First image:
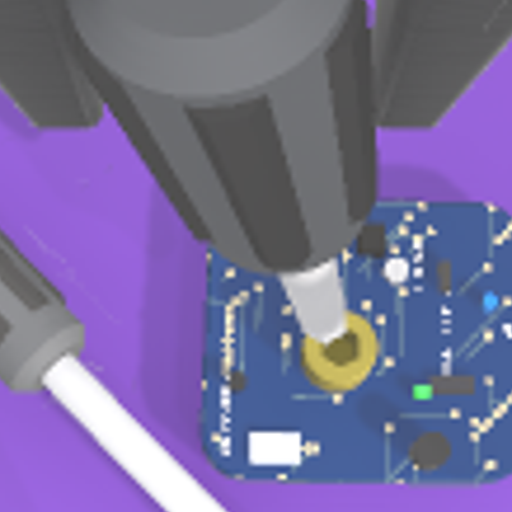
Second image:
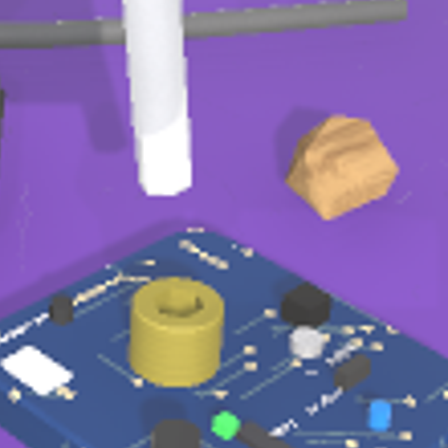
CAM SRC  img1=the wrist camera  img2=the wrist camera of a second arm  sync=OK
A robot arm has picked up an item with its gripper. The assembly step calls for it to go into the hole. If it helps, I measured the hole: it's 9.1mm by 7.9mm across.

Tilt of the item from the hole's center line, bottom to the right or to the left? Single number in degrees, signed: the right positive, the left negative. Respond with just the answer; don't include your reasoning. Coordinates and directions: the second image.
7
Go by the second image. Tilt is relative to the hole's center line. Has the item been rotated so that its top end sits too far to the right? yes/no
no
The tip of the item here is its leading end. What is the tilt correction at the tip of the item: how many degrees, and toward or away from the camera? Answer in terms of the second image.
4° away from the camera
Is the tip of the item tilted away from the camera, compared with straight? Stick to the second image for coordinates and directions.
No
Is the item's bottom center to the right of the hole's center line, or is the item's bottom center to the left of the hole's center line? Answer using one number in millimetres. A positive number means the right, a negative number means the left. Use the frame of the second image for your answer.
-3.4
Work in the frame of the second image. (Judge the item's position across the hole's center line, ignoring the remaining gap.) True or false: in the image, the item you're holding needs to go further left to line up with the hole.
False
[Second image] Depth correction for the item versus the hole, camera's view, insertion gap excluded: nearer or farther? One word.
nearer
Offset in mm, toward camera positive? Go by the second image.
-3.4 mm
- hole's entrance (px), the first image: (340, 346)
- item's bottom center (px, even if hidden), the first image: (325, 322)
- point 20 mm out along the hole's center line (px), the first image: (350, 324)
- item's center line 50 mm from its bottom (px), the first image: (304, 256)
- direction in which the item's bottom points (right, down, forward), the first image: [0.14, 0.30, 0.94]
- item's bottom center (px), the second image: (165, 186)
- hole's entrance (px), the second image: (178, 302)
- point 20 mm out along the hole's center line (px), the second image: (186, 199)
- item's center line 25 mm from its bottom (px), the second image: (154, 42)
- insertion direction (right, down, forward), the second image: [-0.05, 0.88, 0.47]
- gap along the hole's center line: 20.1 mm
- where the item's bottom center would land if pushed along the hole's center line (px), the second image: (158, 289)
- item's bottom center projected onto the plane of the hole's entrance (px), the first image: (317, 344)
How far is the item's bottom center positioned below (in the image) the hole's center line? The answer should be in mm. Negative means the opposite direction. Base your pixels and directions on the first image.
-0.4
